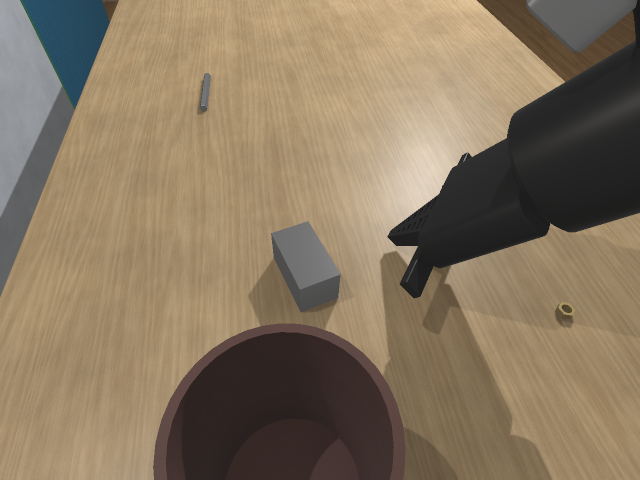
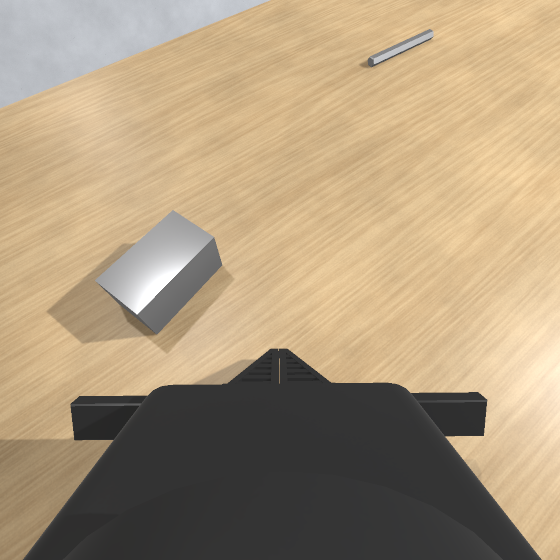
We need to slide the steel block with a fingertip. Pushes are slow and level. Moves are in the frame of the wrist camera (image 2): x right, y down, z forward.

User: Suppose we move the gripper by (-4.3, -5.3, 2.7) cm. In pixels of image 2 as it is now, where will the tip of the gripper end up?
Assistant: (200, 249)

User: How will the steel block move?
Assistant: It slides, and turns counterclockwise by about 25° (seen from above).
